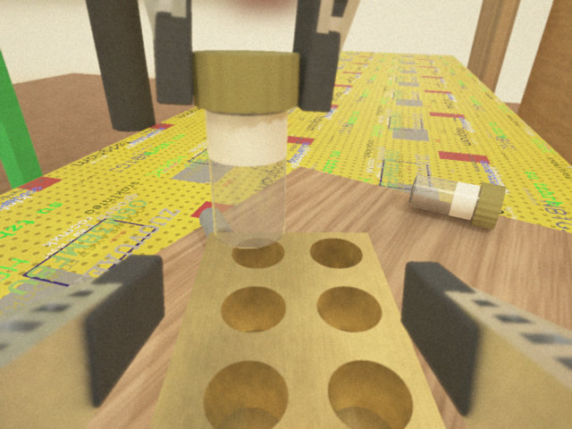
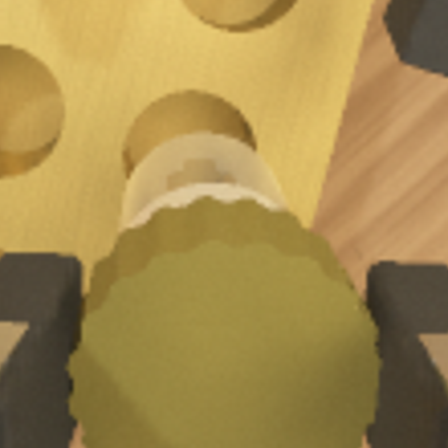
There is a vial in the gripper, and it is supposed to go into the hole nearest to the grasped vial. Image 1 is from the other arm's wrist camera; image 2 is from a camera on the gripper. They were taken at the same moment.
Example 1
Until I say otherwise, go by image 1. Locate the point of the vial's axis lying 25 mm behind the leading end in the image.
(248, 167)
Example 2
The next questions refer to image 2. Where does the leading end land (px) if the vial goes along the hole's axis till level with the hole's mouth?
(191, 162)
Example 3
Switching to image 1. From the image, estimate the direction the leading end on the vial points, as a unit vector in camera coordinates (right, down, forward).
[-0.02, 0.90, 0.44]
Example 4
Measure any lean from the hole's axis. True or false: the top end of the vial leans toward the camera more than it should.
False
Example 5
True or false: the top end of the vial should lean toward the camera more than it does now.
True
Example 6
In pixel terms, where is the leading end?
(249, 232)
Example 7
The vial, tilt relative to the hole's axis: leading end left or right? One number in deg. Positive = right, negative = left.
-1
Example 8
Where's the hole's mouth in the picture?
(253, 307)
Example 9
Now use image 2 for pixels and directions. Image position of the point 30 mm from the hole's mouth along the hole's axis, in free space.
(199, 193)
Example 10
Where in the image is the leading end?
(202, 208)
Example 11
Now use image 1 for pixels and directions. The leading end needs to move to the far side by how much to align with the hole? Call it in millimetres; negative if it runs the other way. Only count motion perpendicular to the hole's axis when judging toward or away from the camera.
-1.0
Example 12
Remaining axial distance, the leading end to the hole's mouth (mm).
36.2 mm
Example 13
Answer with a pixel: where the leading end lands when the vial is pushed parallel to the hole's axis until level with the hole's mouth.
(252, 306)
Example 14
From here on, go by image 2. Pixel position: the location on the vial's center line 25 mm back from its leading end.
(209, 264)
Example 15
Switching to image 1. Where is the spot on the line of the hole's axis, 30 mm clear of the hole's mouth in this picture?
(251, 247)
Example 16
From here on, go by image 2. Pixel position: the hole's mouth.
(190, 157)
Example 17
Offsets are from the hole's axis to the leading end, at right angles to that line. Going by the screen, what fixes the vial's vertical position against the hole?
Bring it higher
